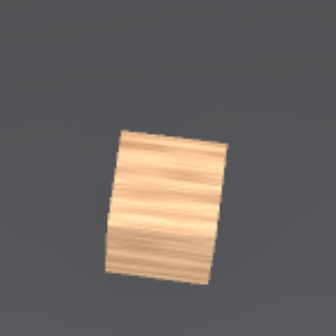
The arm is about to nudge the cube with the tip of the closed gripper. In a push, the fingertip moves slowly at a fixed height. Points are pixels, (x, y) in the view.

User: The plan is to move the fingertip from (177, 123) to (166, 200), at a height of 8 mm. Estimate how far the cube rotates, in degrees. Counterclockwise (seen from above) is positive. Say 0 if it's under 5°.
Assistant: 0

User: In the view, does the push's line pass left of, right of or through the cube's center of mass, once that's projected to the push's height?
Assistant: Through it
